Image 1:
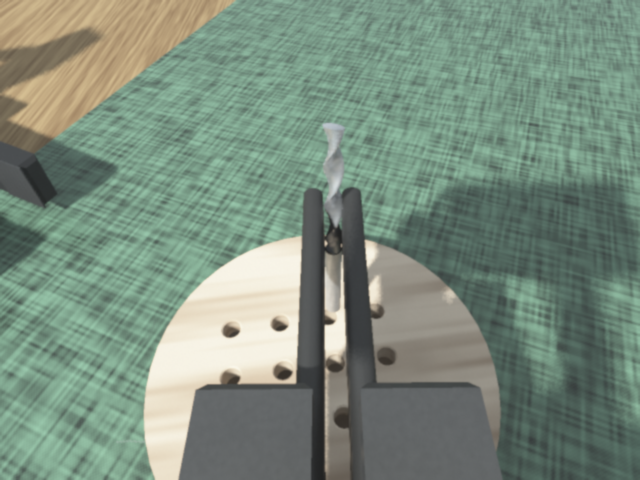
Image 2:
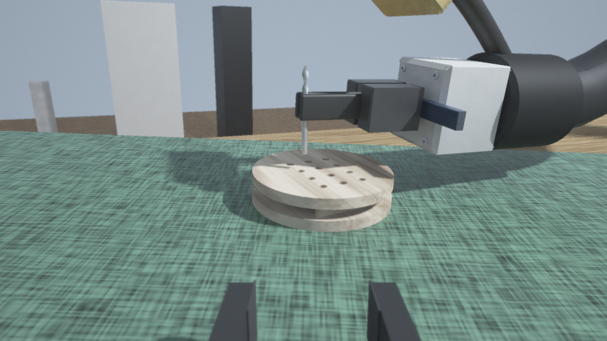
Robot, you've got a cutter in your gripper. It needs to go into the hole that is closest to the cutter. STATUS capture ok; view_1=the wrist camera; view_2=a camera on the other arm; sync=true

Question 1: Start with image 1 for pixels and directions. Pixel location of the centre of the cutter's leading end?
(333, 307)
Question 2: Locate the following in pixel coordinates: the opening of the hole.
(328, 316)
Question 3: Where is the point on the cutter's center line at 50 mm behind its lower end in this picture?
(333, 140)
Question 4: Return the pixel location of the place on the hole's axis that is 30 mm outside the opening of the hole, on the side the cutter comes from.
(326, 249)
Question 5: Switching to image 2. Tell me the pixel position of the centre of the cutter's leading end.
(304, 154)
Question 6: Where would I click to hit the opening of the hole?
(300, 170)
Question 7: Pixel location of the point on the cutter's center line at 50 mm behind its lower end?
(305, 70)
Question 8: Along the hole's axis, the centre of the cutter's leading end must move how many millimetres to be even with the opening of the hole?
10.1 mm
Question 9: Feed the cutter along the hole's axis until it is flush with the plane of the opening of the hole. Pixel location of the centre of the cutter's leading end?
(303, 169)
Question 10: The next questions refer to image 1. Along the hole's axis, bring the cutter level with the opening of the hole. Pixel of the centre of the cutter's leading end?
(333, 325)
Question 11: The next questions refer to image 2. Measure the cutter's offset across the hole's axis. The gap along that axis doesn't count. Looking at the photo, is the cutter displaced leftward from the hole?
No
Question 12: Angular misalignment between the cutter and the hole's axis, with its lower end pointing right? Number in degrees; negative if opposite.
1
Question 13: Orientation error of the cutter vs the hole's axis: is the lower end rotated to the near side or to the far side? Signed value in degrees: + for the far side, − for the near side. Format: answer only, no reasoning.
0
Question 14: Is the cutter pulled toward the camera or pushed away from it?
pushed
